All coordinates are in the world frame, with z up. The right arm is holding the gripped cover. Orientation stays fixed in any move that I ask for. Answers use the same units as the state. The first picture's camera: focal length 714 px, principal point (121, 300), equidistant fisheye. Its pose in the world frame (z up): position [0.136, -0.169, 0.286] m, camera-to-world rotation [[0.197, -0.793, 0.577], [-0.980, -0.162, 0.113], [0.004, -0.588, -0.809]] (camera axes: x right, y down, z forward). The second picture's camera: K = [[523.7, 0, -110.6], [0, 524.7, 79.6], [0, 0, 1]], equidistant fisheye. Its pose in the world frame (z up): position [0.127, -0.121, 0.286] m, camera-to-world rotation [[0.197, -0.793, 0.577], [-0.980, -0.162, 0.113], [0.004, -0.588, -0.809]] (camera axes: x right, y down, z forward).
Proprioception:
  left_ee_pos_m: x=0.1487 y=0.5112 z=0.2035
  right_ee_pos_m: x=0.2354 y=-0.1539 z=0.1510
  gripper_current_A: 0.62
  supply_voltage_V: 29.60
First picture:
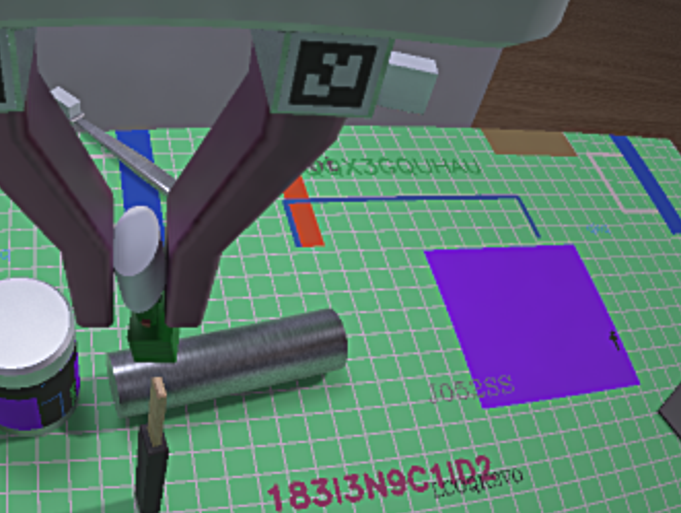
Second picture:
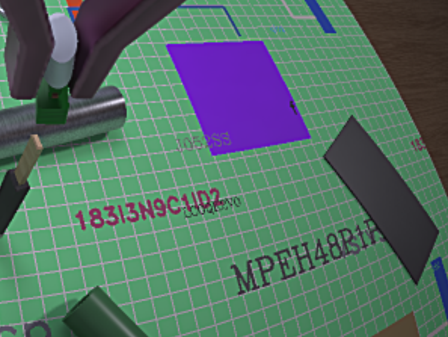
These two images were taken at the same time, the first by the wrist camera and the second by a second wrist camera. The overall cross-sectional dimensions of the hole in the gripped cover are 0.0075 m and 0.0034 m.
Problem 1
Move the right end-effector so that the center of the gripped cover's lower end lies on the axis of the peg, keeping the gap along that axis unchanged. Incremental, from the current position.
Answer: x=0.0007 y=-0.0015 z=0.0000
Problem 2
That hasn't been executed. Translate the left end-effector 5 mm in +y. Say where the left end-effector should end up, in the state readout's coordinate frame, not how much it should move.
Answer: x=0.1487 y=0.5162 z=0.2035
